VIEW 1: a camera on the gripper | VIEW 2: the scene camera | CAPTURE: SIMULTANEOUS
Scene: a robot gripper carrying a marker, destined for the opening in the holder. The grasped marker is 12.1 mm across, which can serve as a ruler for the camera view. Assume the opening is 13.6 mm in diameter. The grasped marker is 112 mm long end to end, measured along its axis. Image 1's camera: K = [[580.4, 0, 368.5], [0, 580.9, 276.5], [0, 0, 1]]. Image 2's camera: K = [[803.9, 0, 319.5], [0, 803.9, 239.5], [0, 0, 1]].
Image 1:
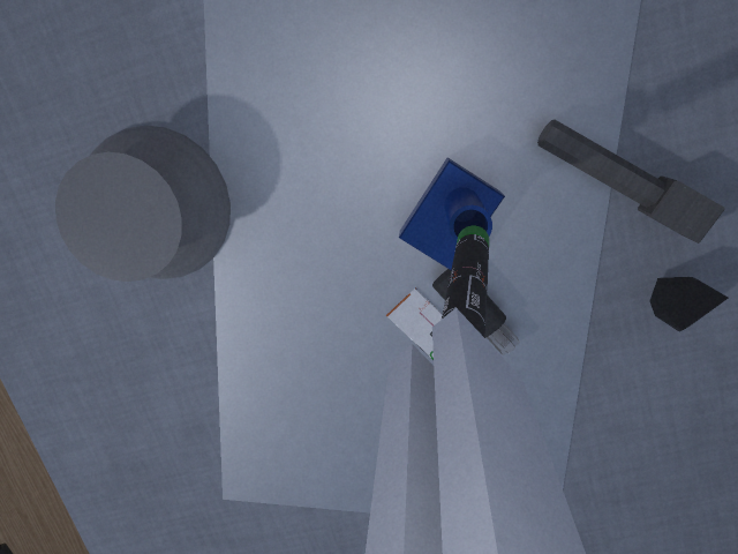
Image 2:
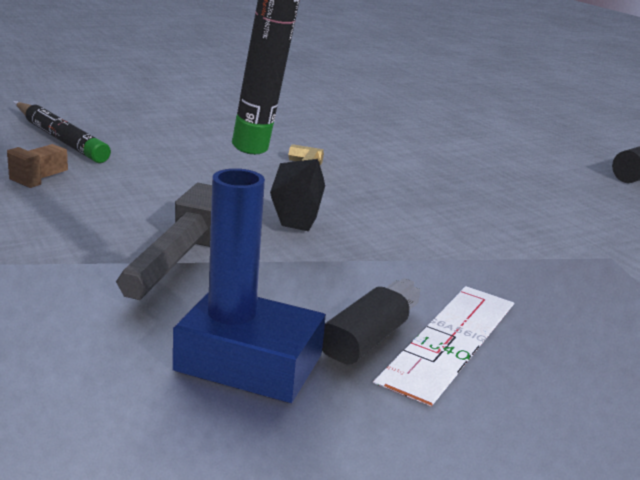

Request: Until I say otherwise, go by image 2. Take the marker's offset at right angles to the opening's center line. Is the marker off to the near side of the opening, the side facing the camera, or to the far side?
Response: far

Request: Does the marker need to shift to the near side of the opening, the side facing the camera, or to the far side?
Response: near

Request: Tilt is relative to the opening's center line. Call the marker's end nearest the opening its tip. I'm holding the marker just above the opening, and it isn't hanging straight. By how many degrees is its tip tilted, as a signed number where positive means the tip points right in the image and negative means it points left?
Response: -7.3°

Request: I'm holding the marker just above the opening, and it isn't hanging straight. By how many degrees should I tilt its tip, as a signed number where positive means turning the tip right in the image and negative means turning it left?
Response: 7.3°

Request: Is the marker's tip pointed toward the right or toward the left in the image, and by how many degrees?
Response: Toward the left, 7.3°

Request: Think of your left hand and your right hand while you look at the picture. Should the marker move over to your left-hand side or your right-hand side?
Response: It should move over to the left-hand side.

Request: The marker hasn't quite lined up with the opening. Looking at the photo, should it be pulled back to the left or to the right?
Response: It should be pulled back to the left.

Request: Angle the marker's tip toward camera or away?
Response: toward

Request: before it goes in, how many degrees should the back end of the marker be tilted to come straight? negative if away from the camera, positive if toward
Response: -5.7°
